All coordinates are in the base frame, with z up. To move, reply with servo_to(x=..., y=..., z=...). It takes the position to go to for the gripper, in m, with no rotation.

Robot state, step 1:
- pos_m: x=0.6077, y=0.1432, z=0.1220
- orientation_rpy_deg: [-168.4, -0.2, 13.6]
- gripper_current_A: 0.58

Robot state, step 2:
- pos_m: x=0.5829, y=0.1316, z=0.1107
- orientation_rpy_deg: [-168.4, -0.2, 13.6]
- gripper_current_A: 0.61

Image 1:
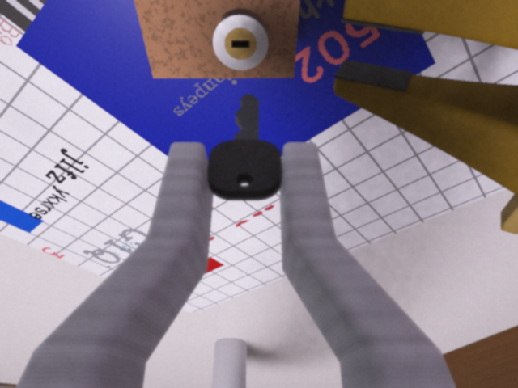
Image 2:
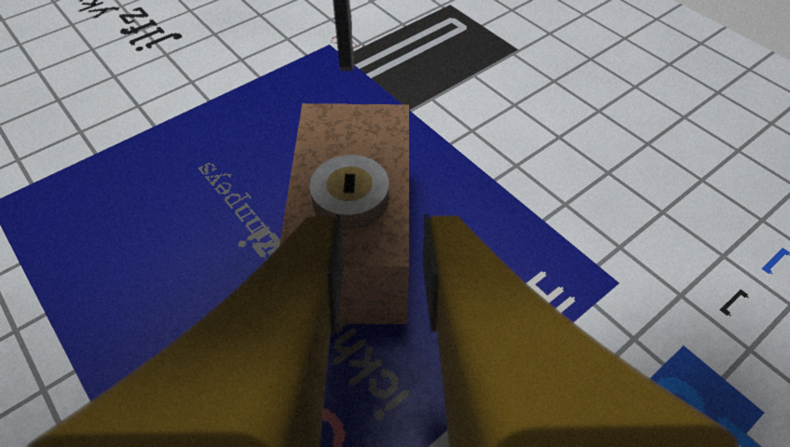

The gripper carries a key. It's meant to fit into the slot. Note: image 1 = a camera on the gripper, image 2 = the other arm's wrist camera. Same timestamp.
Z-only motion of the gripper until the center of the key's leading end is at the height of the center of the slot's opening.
servo_to(x=0.5829, y=0.1316, z=0.0684)

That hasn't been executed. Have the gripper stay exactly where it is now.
servo_to(x=0.5829, y=0.1316, z=0.1107)

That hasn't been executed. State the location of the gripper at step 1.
x=0.6077, y=0.1432, z=0.1220

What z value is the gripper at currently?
0.1107 m
